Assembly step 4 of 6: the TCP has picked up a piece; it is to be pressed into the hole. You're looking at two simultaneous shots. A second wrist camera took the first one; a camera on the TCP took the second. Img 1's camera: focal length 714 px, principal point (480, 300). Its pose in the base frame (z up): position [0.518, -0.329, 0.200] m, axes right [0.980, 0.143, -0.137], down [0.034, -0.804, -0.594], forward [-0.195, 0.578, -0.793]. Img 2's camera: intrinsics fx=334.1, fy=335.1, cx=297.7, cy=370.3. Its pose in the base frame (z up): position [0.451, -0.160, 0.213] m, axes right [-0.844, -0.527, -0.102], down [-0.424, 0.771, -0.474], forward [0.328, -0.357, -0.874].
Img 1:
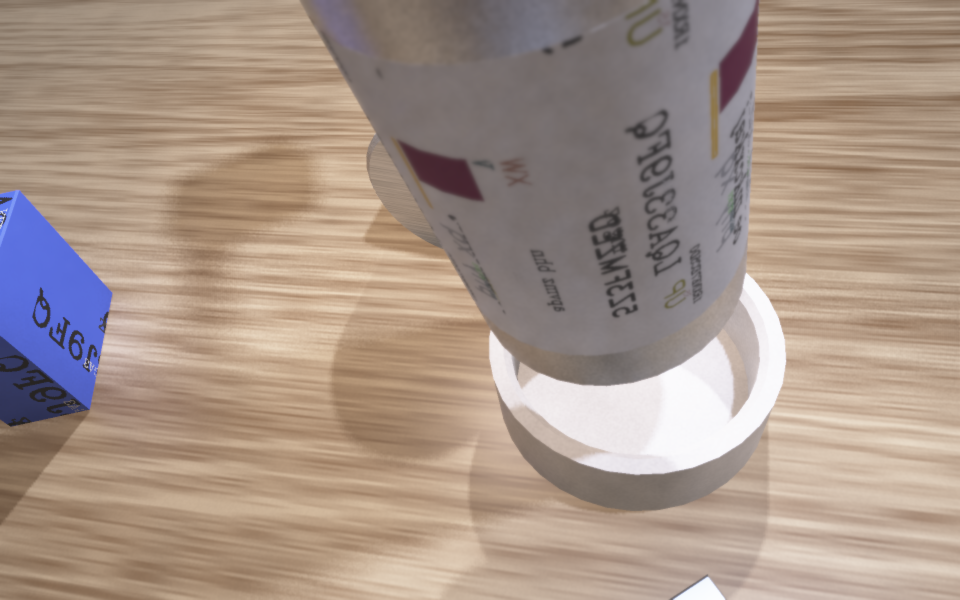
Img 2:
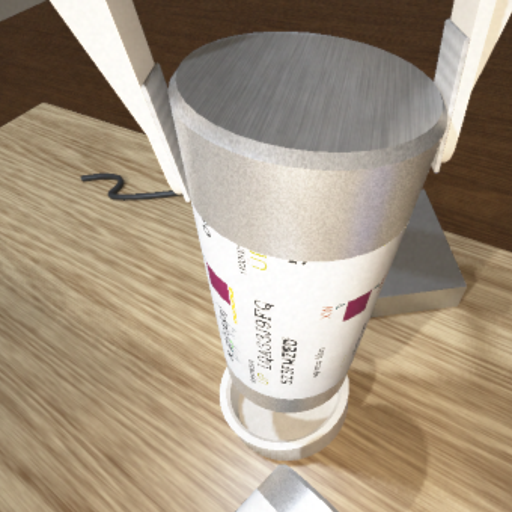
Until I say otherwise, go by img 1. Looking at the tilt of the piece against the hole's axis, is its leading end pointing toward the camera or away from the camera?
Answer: away
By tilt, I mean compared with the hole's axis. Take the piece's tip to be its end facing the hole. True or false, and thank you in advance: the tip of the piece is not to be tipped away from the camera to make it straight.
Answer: True
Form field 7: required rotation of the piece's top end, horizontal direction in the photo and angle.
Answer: Right, 8°
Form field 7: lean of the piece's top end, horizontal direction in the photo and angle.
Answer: Left, 8°
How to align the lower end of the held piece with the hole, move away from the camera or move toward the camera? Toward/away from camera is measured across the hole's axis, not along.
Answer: away
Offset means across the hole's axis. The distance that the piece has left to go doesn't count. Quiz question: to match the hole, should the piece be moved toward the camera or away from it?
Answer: Away from it
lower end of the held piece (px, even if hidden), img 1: (606, 268)
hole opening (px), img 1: (631, 337)
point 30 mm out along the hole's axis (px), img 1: (635, 267)
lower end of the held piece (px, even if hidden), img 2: (288, 358)
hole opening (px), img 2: (283, 385)
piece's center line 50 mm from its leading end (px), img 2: (294, 288)
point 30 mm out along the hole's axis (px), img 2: (275, 360)
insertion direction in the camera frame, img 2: [0.10, 0.47, 0.87]
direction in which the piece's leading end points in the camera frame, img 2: [-0.07, 0.50, 0.86]
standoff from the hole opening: 32.8 mm
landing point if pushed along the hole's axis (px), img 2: (295, 386)
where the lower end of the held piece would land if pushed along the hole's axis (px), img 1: (606, 345)
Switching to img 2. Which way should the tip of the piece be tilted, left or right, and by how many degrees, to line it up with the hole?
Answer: Right, 10 degrees
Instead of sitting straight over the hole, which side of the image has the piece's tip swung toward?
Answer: Left
